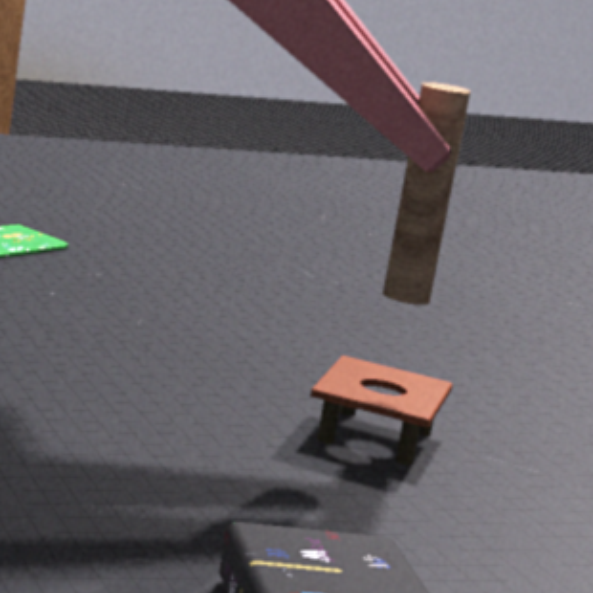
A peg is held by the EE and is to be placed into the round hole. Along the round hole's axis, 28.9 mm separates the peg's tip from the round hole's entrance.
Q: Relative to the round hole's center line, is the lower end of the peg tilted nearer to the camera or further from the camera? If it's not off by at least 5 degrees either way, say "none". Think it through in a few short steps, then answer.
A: If it were straight, the peg would be seen about 76° from end-on
It's seen about 76° from end-on
Its rear end leans 76 - 76 = 0°
=> none
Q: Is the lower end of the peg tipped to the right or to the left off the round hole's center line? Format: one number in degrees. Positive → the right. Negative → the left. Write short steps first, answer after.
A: Lower end at (406, 297)
50 mm back along its center line: (437, 132)
If it were straight, that would be at (434, 132)
The difference has a component of 3.1 px to the right
At about 3.64 px/mm, that's 3.1 / 3.64 = 0.9 mm
Its rear end leans asin(0.9 / 50) = 1° that way, so its lower end points to the left
=> -1
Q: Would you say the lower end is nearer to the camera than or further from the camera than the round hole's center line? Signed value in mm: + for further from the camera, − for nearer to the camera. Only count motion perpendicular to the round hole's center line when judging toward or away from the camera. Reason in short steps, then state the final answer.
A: Lower end at (406, 297), round hole at (383, 387)
Gap along the axis ≈ 28.9 mm
Pushed straight in, it lands at (390, 390)
Its miss has a component of 2.3 px nearer to the camera
Scale that way ≈ 1.02 px/mm
Offset = 2.3 / 1.02 = 2.3 mm
=> -2.3
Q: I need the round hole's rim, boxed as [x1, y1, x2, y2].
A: [360, 378, 407, 395]
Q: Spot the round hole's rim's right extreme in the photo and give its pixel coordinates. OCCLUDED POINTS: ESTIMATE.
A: (407, 392)
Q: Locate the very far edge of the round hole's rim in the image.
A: (384, 380)
